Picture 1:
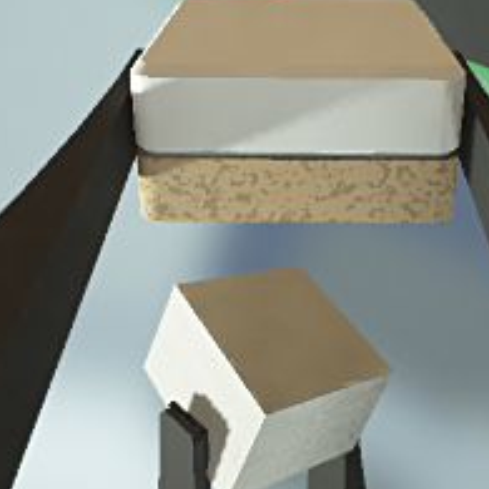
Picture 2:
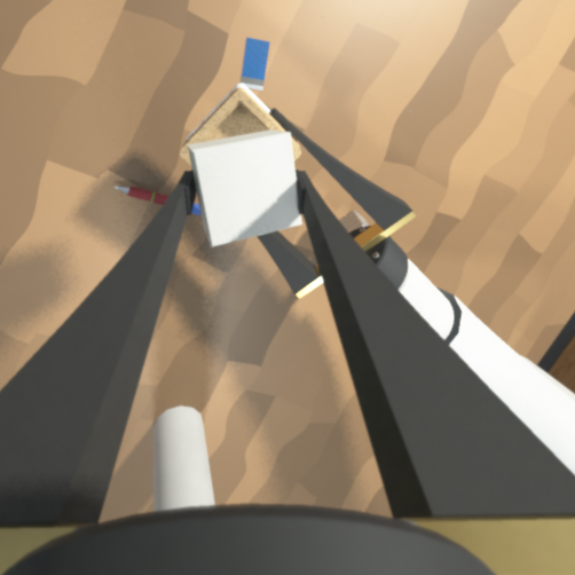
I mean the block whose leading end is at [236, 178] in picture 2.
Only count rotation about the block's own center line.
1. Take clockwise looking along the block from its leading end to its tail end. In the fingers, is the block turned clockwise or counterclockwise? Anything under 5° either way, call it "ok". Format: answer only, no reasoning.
clockwise

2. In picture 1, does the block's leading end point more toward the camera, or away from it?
toward
